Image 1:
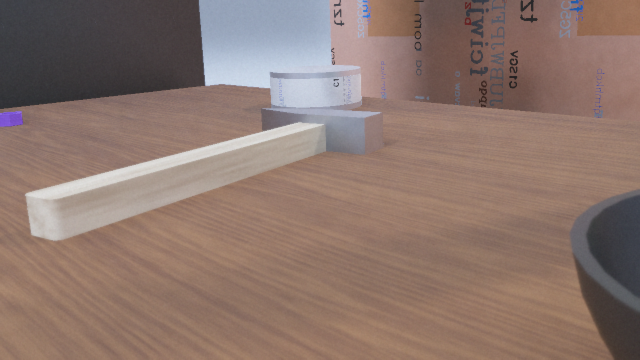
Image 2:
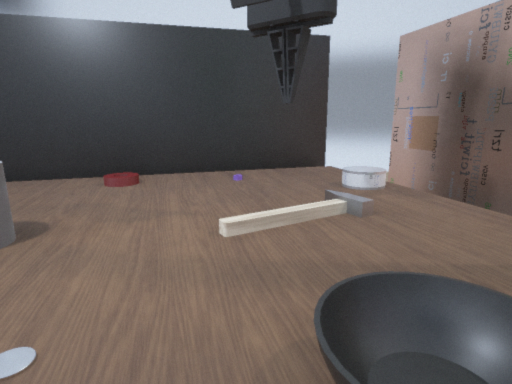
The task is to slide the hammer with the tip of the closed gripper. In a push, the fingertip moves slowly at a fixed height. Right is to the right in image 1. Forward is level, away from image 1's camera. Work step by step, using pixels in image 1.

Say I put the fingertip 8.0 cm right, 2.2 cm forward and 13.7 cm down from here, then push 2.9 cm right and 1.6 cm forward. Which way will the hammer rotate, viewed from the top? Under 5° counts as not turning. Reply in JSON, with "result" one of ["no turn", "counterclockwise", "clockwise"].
Center of mass: (313, 133)
Path: (331, 128) to (377, 122)
Looking along the push, its line passes 3.0 cm right of the center of mass.
Pushing on the right turns it counterclockwise.
Answer: {"result": "counterclockwise"}
